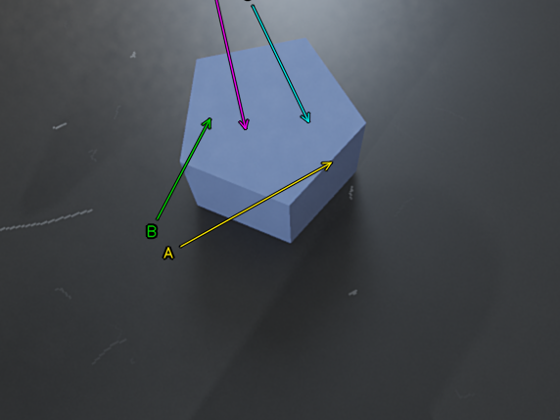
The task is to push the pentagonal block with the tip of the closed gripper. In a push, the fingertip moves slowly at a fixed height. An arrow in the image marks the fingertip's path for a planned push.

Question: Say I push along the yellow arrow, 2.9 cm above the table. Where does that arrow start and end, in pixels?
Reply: From [180, 246] to [331, 162]

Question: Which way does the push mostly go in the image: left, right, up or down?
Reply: right

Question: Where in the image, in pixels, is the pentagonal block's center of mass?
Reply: [270, 141]

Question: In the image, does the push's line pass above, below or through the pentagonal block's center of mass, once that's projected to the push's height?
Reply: Below it

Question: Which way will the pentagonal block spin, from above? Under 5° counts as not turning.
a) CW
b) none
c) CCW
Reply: c
